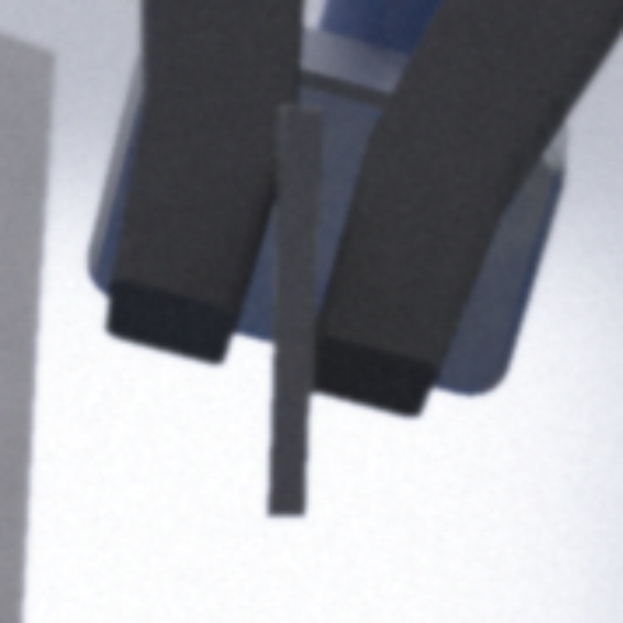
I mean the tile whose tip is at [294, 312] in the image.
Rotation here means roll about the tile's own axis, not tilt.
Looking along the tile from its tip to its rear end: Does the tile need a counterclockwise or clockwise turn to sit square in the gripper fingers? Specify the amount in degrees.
13 deg clockwise
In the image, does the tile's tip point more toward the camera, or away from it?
toward
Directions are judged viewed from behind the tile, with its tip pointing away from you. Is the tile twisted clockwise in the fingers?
yes
